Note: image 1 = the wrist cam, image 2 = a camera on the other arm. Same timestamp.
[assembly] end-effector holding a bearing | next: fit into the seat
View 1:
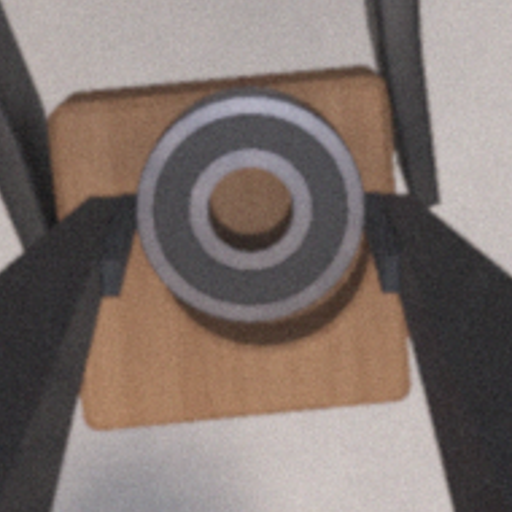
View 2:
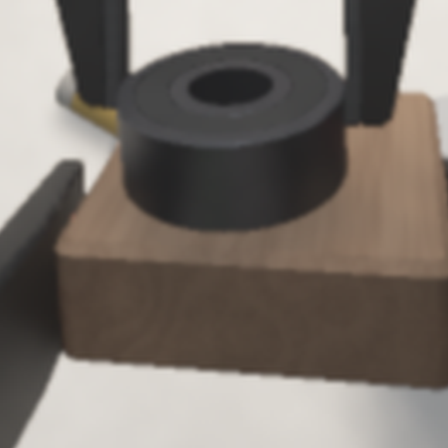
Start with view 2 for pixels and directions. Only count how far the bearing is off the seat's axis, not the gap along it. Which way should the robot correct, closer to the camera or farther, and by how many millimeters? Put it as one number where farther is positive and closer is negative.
+9 mm
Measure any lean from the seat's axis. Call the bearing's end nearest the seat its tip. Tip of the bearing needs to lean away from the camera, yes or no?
No
